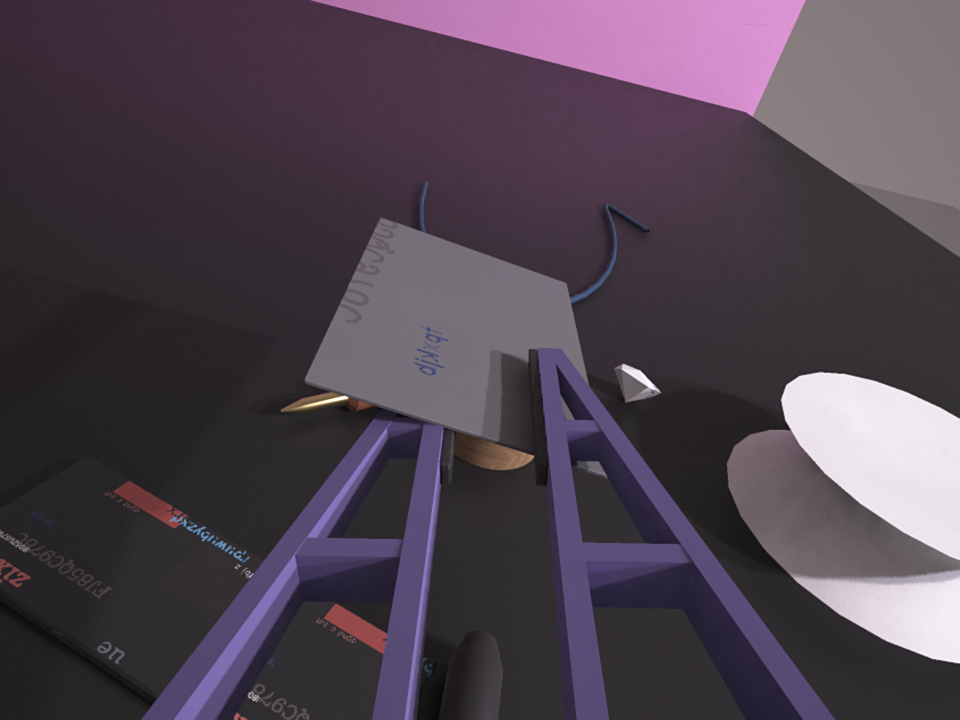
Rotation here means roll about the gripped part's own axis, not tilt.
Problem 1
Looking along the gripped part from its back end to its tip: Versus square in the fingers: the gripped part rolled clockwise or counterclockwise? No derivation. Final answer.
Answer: Clockwise

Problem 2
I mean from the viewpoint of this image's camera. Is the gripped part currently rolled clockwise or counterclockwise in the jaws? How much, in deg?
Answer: 20° clockwise
